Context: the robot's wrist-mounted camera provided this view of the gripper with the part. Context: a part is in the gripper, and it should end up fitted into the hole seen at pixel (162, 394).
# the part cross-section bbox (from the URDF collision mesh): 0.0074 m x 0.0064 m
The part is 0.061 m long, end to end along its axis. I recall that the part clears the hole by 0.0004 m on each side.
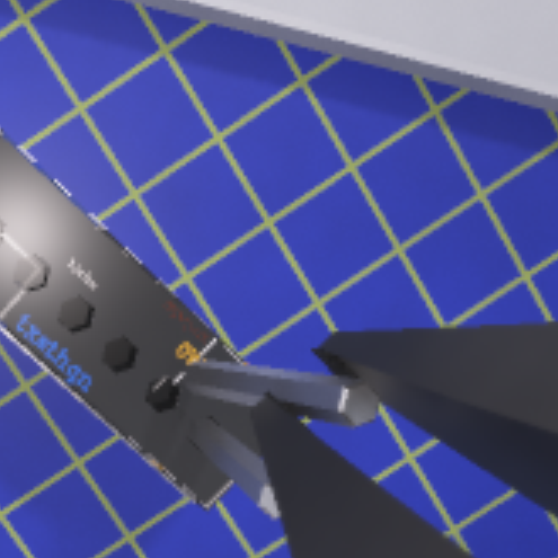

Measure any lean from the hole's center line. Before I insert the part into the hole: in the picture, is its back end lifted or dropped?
Lifted

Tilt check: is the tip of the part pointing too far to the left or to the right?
left

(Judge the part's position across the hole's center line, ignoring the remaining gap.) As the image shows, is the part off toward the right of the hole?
Yes

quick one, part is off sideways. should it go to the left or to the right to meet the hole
to the left

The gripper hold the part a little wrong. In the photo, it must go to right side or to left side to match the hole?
Left side

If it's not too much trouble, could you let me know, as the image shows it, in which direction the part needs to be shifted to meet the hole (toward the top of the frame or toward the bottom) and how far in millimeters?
Toward the bottom of the frame, 5.1 mm
